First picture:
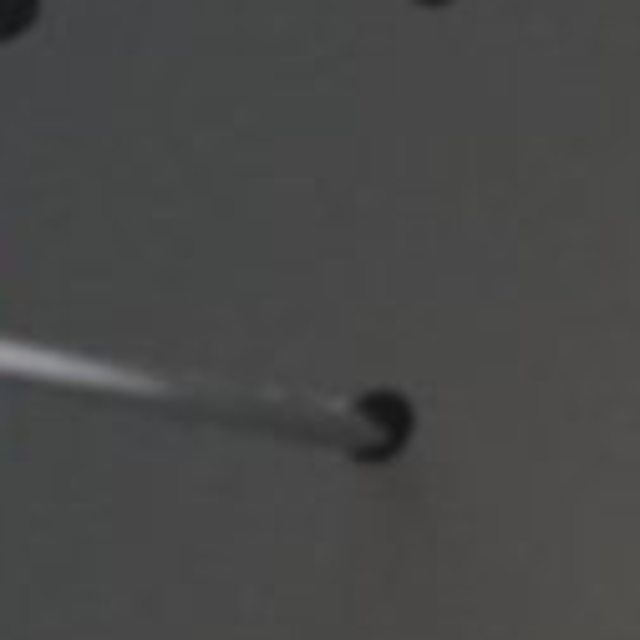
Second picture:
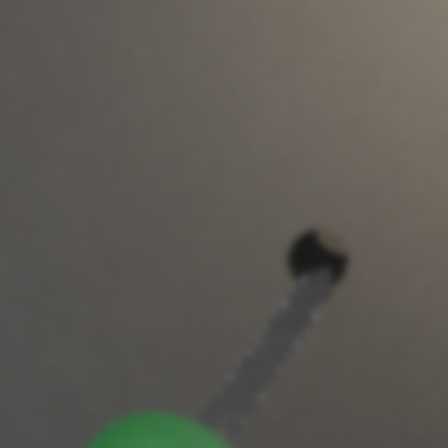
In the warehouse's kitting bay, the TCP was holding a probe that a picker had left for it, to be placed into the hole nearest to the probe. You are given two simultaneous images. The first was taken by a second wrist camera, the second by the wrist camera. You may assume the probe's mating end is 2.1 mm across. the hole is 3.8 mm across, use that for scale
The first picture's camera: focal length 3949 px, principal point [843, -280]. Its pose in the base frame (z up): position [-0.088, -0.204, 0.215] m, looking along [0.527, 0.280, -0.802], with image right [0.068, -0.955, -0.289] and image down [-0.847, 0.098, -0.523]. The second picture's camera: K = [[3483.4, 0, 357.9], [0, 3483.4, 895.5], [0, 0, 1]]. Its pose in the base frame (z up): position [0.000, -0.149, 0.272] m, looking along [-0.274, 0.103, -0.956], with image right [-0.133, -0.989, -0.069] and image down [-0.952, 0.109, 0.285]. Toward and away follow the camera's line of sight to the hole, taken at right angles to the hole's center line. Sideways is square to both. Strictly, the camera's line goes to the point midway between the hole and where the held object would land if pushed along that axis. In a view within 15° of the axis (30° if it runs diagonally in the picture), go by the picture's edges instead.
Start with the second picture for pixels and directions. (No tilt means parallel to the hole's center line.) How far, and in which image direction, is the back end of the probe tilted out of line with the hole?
11° to the left

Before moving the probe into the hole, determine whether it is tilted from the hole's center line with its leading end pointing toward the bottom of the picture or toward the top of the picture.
up

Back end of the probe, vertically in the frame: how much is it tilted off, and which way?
15°, down

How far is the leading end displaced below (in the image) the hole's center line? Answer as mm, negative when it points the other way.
0.5

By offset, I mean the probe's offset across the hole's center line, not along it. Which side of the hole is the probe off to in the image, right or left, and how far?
Right, 0.7 mm

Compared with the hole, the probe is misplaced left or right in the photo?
Right
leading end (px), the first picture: [386, 437]
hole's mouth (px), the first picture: [377, 427]
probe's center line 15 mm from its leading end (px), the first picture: [176, 395]
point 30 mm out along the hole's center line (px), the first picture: [90, 144]
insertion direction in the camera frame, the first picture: [0.29, 0.52, 0.80]
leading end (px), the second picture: [328, 269]
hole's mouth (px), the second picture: [317, 259]
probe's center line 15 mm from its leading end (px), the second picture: [259, 366]
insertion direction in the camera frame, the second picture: [0.07, -0.28, 0.96]
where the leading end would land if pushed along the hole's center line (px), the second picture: [329, 269]
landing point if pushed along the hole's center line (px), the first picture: [388, 439]

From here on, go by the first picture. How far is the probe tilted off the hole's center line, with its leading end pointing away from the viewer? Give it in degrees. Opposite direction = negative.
-1
